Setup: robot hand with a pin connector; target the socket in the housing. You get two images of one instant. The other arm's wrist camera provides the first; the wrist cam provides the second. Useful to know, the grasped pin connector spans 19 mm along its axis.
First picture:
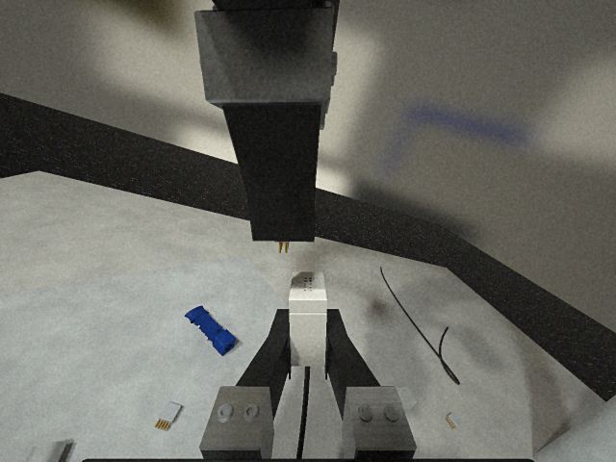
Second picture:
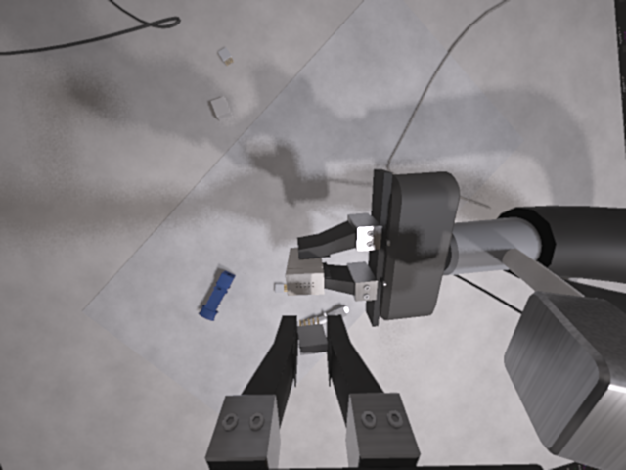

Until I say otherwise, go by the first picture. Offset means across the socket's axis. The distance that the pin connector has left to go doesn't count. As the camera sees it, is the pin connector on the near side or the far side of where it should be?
the near side

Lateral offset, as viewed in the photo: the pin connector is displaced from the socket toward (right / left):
Left

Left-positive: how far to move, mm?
-10 mm

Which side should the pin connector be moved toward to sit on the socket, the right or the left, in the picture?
right

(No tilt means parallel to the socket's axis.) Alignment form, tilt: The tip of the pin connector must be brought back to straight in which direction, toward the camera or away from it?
The tip must be brought back 8° toward the camera.

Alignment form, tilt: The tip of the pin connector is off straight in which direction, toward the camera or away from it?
The tip is off straight by 8° away from the camera.
